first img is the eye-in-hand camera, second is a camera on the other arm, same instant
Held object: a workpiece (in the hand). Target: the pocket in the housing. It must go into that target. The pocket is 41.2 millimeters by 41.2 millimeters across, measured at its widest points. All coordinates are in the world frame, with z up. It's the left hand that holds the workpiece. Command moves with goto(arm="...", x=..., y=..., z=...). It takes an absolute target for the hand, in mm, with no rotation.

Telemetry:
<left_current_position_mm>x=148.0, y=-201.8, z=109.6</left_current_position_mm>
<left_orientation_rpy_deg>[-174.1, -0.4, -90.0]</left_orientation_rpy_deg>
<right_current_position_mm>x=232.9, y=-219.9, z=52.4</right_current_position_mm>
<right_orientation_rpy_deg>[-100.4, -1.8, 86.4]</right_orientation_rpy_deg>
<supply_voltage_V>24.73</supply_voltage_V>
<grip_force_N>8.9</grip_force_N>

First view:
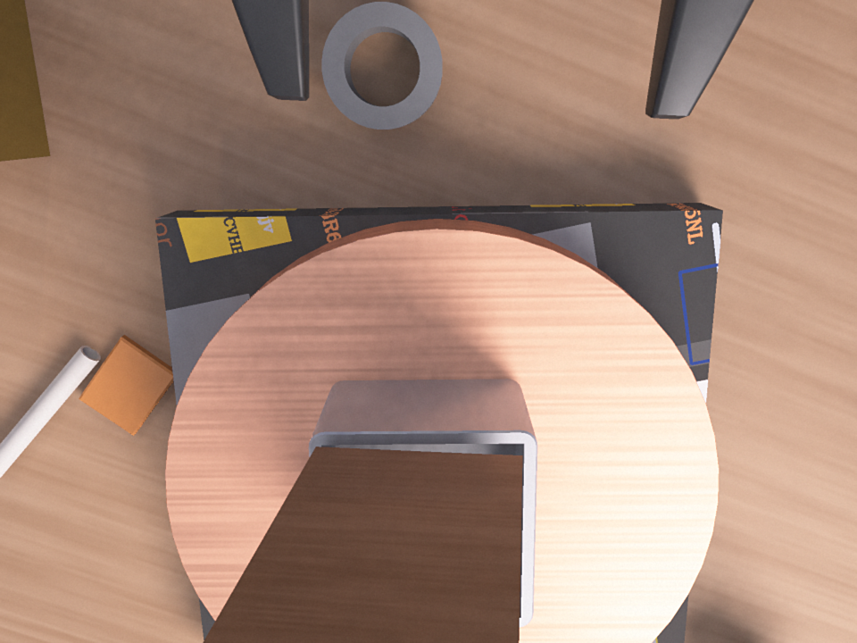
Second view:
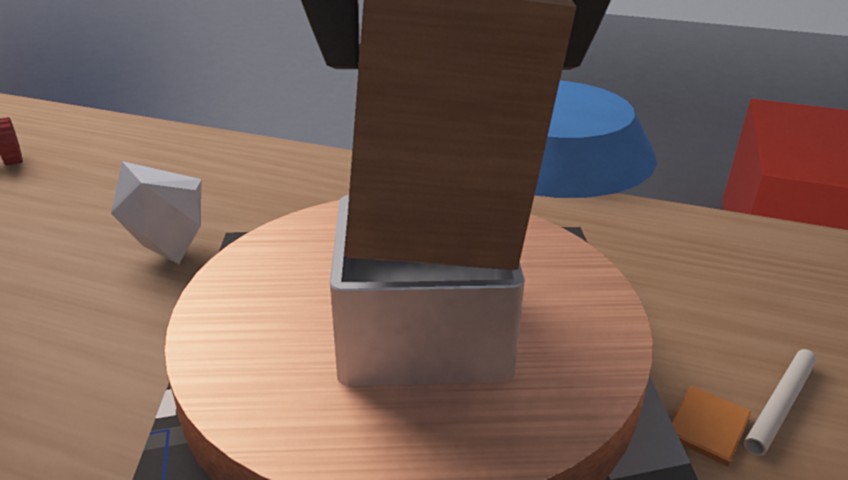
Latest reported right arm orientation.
[-100.4, -1.8, 86.4]
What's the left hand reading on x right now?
148.0 mm
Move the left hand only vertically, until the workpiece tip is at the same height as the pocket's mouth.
goto(arm="left", x=148.0, y=-201.8, z=105.2)
